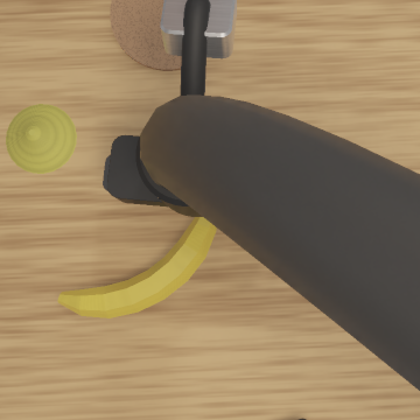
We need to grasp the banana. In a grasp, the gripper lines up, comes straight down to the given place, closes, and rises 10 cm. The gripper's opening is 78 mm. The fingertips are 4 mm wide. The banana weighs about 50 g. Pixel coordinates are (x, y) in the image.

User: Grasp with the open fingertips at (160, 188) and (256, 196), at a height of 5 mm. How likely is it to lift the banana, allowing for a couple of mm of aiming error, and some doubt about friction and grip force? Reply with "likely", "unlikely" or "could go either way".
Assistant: unlikely
